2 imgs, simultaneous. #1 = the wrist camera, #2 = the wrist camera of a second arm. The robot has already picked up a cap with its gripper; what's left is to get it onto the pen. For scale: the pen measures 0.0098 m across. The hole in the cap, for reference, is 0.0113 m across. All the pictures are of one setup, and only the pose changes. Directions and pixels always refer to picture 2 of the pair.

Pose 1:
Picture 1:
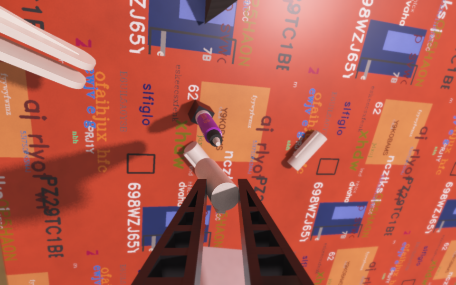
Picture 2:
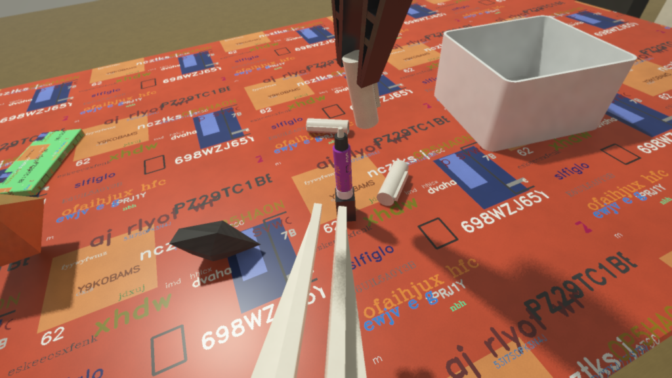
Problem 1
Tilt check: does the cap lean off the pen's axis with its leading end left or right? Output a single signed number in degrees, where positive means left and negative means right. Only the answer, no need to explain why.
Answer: -8.3
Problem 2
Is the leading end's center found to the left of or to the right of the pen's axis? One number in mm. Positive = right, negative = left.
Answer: 18

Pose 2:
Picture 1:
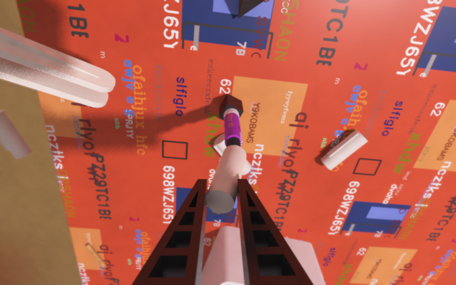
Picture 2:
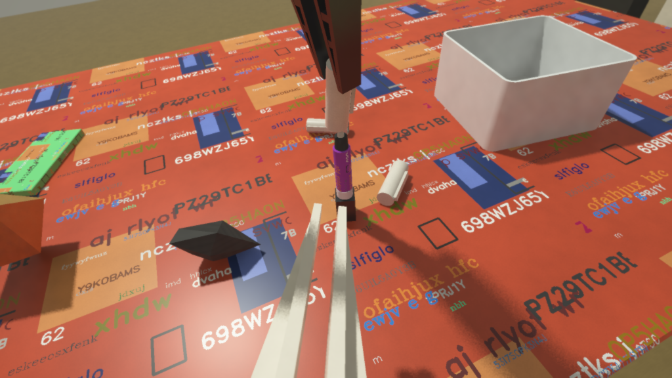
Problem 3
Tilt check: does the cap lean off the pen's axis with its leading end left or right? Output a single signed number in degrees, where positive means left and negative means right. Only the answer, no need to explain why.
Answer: 5.6
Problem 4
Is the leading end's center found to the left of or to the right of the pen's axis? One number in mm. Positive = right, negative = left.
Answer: -2
